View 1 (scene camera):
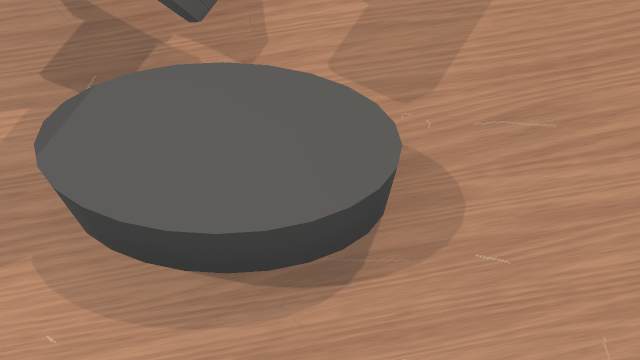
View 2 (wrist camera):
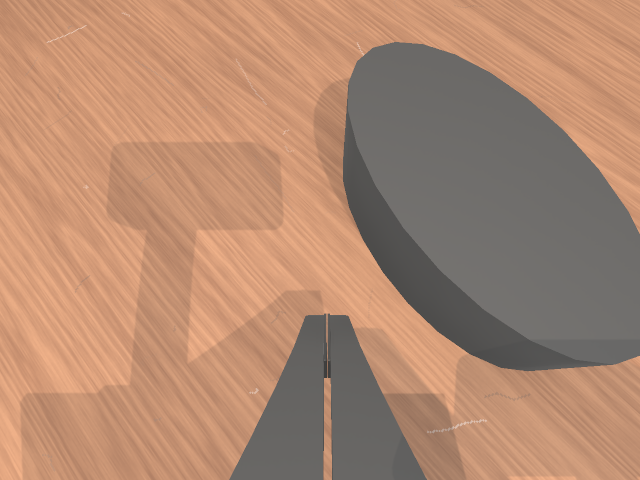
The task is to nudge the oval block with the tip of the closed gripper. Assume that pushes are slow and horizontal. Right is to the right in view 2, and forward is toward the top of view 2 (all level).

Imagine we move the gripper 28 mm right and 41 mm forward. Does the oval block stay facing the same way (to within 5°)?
No

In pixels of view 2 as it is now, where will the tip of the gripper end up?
(414, 187)

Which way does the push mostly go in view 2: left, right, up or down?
up

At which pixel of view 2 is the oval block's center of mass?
(462, 209)

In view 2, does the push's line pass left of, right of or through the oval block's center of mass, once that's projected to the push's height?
Left of it

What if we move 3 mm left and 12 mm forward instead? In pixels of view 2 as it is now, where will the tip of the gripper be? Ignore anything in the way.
(316, 279)

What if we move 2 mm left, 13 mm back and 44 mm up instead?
(317, 362)
